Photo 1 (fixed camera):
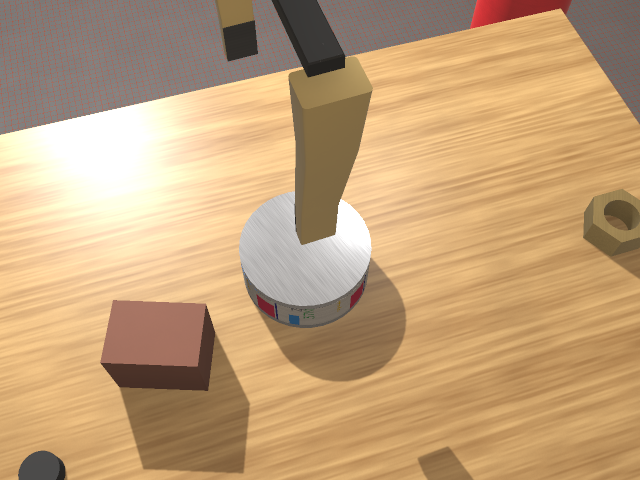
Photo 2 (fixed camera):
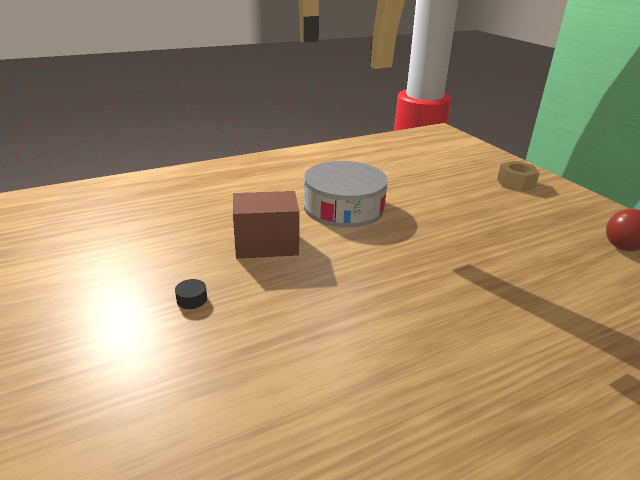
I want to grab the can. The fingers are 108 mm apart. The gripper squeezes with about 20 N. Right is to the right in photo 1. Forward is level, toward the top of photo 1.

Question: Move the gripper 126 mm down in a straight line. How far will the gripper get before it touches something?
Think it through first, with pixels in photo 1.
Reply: Path of the gripper's tip: (275, 135) to (285, 258)
Height above the table: 157 mm to 32 mm
Nothing is in the way.
Answer: All the way
